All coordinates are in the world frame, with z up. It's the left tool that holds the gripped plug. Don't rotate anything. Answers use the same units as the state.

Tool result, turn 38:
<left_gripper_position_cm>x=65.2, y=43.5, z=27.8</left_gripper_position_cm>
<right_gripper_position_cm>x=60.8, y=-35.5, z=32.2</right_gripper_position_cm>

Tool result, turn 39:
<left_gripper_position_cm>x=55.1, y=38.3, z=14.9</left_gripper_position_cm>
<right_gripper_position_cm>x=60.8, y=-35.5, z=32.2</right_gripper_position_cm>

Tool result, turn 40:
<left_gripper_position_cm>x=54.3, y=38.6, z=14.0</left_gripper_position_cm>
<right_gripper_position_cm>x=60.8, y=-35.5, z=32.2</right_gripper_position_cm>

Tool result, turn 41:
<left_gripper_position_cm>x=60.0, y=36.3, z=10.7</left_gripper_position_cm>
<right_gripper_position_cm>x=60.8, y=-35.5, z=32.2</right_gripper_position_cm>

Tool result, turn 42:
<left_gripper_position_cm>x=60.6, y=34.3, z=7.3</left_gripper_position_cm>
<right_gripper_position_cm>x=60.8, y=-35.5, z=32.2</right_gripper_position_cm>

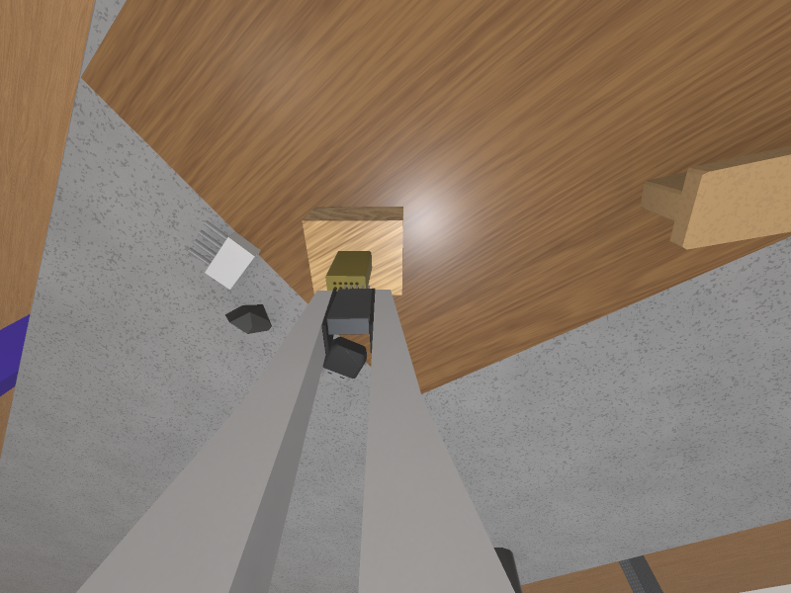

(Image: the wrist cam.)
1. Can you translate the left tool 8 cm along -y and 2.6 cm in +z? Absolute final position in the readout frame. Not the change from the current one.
x=60.6, y=26.3, z=9.9
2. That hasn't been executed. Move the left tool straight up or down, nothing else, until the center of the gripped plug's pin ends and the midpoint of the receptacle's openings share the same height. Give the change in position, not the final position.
x=0.0, y=0.0, z=-0.7
